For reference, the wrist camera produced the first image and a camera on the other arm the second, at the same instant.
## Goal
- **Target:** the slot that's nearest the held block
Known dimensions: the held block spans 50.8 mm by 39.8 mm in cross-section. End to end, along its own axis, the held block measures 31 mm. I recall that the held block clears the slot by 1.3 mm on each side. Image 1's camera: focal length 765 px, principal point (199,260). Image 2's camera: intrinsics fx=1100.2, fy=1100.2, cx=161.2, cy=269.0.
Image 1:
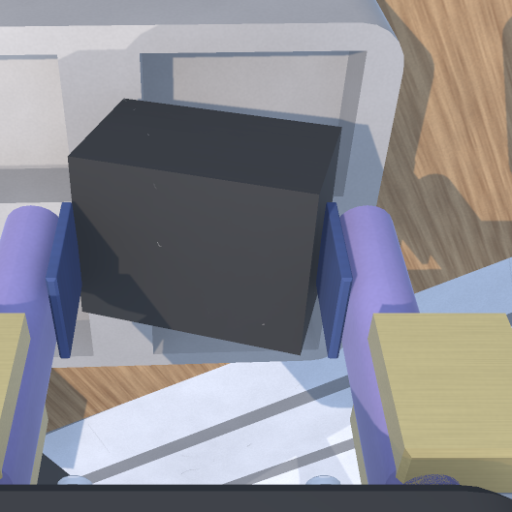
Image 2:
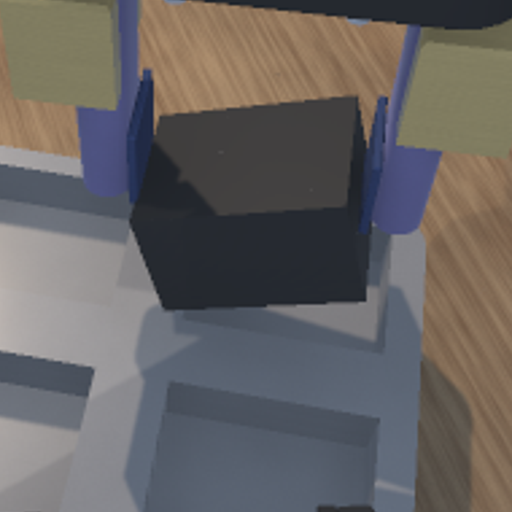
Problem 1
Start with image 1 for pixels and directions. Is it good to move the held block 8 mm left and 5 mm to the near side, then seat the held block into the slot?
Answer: No. That move goes the wrong way. Swing the held block's back end 18 degrees right and 10 degrees to the far side, pivoting on its leading end. Move the held block 8 mm right and 5 mm to the near side. Then push it straight in.

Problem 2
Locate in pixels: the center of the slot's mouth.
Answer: (249,130)

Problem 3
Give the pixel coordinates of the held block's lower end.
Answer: (226,189)

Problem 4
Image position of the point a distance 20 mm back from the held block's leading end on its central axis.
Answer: (203,231)

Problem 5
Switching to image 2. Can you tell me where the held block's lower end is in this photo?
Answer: (271,249)

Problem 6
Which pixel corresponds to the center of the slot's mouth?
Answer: (291,272)

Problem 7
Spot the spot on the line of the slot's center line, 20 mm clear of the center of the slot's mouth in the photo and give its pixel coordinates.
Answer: (301,227)

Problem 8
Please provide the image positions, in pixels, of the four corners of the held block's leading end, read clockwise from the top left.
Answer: (189,203), (374,189), (366,302), (163,311)

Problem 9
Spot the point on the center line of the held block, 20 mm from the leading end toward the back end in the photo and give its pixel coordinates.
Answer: (255,191)

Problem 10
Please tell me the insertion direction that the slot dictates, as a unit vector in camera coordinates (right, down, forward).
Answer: [-0.04, 0.59, 0.81]

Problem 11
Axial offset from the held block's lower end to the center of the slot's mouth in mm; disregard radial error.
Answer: 17 mm

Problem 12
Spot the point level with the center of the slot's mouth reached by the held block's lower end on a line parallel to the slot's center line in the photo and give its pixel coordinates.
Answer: (263,286)

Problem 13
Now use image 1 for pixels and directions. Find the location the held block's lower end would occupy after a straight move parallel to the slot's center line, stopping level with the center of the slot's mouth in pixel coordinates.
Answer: (221,151)
